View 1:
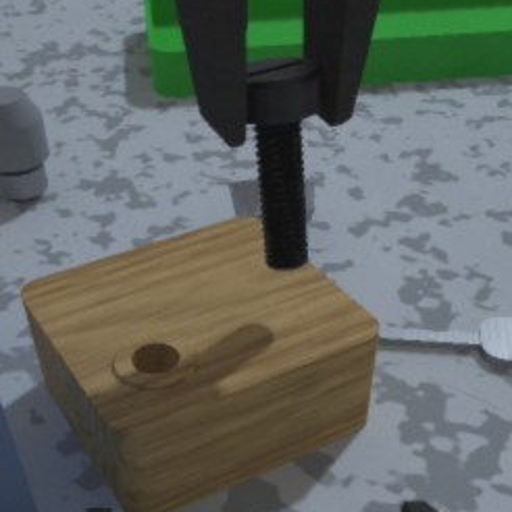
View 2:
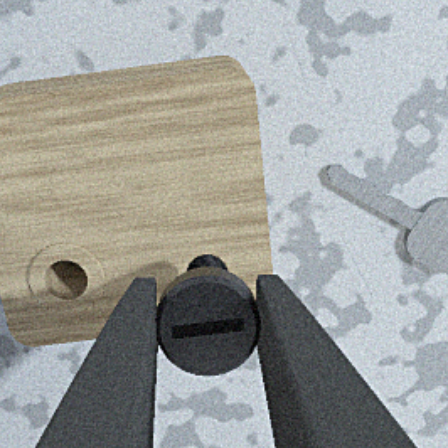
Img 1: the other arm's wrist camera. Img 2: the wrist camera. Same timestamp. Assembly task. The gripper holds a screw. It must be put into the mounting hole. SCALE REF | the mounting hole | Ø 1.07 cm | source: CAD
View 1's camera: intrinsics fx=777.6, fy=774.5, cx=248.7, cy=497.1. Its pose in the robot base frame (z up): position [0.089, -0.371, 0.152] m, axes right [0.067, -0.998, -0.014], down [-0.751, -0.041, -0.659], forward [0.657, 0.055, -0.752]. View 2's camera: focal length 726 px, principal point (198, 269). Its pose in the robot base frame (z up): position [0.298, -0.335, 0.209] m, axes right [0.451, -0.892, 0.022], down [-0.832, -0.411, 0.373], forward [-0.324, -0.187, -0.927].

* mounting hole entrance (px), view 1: (155, 358)
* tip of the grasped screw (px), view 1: (286, 261)
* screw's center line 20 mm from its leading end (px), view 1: (280, 171)
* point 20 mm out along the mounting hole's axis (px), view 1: (145, 279)
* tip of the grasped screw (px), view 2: (207, 274)
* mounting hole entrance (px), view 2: (66, 280)
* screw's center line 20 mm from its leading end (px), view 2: (207, 298)
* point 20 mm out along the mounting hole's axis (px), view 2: (52, 315)
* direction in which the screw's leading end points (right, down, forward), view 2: [0.01, -0.24, 0.97]
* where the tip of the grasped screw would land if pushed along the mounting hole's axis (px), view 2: (205, 256)
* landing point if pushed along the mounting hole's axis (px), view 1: (285, 305)

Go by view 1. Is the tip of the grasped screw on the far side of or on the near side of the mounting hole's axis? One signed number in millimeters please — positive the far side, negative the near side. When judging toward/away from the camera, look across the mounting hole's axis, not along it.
+17.5

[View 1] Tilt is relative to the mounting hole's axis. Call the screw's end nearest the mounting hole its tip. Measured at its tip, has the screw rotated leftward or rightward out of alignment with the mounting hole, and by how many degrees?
Rightward, 4°

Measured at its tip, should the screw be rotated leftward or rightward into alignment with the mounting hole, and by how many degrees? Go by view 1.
Leftward, 4°

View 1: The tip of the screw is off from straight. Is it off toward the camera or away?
toward
